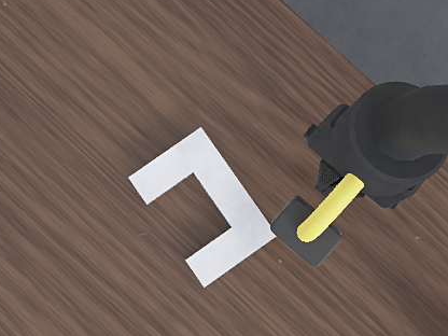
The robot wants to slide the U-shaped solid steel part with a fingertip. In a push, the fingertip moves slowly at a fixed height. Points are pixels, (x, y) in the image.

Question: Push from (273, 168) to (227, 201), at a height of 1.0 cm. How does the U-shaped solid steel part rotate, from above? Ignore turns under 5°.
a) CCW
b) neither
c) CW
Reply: c

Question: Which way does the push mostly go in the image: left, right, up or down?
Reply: left
